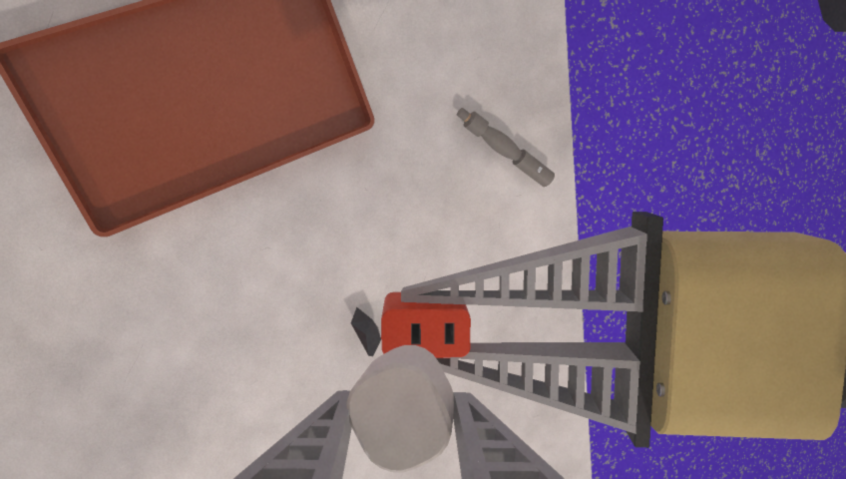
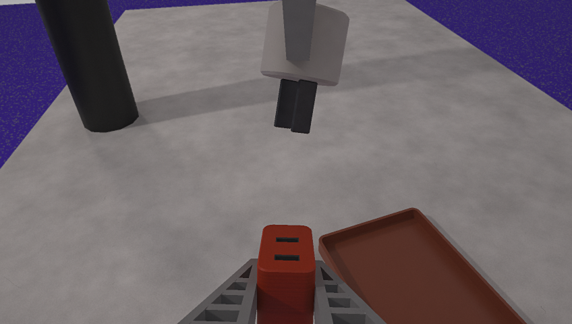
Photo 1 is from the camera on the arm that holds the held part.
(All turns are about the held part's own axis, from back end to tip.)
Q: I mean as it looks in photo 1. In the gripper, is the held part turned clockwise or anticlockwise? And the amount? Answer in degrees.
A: Anticlockwise, 28.8 degrees
